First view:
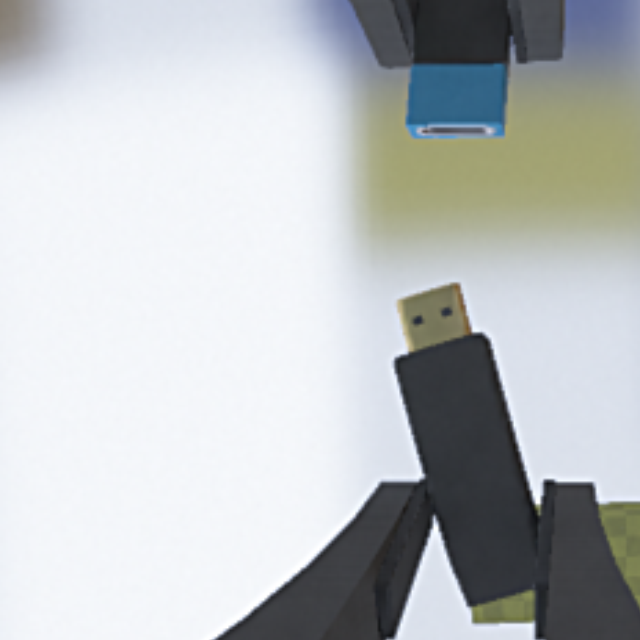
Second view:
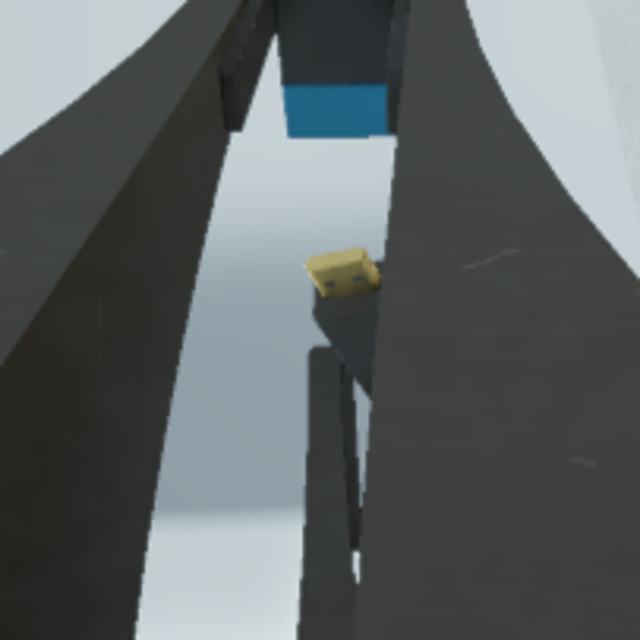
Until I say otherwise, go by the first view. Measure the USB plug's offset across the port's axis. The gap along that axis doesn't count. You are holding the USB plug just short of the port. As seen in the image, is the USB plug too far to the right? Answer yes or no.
No

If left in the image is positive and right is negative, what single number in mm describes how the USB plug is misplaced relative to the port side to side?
+2.5 mm

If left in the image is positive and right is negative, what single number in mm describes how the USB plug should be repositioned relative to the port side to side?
-2.5 mm

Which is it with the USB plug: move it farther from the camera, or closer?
Move it farther from the camera, 3.4 mm.

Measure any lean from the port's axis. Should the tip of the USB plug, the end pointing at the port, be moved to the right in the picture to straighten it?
Yes
